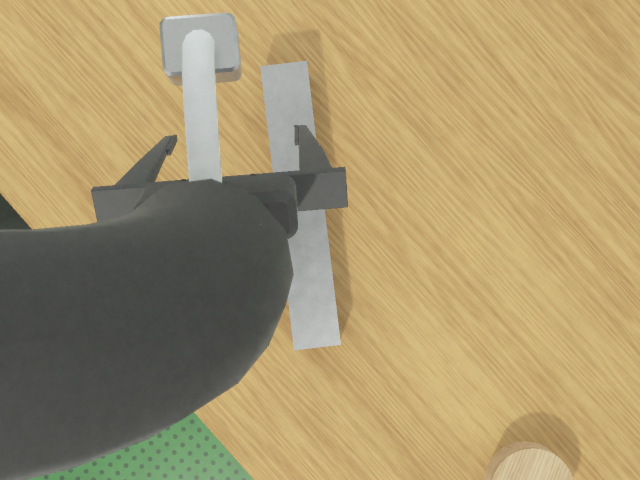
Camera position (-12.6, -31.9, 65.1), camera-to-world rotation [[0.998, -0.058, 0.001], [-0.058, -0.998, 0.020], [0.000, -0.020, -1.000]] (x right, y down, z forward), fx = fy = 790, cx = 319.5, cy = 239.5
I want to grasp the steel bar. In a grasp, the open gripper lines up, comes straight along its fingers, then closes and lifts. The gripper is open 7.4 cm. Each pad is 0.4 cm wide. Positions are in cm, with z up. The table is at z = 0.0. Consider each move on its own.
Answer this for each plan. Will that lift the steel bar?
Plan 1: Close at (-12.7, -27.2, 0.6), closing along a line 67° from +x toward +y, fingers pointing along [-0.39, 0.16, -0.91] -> No
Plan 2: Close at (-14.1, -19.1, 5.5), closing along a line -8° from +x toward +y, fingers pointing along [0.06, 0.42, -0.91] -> No
